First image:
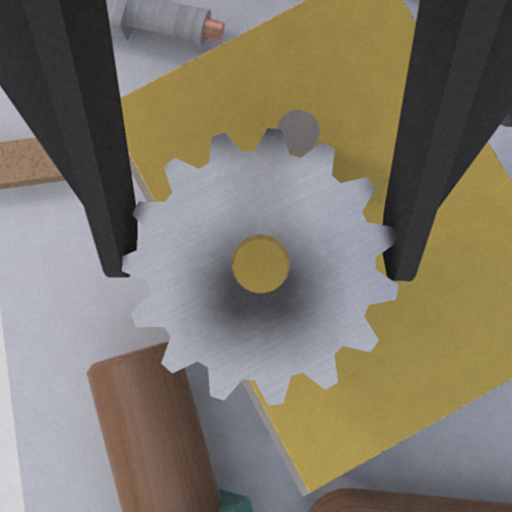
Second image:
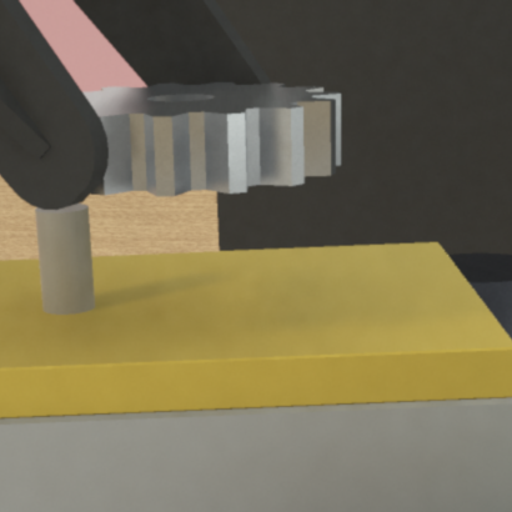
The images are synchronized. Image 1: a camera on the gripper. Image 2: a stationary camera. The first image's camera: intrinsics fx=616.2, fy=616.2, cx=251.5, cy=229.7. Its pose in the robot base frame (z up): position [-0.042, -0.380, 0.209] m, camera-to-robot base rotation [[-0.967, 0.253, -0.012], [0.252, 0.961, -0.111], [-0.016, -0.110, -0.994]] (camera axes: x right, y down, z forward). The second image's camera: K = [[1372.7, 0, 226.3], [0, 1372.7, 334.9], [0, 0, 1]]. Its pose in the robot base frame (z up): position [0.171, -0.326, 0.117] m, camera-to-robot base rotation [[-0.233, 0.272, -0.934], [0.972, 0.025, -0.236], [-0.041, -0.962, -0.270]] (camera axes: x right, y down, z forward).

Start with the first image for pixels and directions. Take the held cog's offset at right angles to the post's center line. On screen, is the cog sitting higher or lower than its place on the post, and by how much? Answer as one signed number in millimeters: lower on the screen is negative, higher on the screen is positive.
-30.8 mm
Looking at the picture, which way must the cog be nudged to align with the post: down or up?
Up
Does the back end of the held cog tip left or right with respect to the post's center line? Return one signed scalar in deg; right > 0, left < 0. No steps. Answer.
0
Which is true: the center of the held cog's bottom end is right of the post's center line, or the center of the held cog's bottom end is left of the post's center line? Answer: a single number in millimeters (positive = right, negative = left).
-8.5
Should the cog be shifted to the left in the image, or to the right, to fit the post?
It should be shifted to the right.
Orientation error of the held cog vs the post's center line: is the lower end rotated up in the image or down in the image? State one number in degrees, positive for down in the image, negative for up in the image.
-1
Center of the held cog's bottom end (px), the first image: (260, 266)
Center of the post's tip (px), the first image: (298, 130)
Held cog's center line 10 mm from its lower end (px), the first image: (260, 263)
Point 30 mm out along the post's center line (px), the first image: (308, 84)
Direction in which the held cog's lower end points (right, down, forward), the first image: [0.01, 0.10, 1.00]
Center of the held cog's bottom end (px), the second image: (183, 168)
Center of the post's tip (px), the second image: (61, 208)
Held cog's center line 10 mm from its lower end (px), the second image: (181, 107)
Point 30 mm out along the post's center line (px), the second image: (49, 38)
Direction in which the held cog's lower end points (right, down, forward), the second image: [0.03, 0.96, 0.27]
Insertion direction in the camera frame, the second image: [0.04, 0.96, 0.27]
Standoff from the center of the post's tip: 9.5 mm
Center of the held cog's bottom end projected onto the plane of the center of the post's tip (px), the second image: (186, 226)
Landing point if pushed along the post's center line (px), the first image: (260, 268)
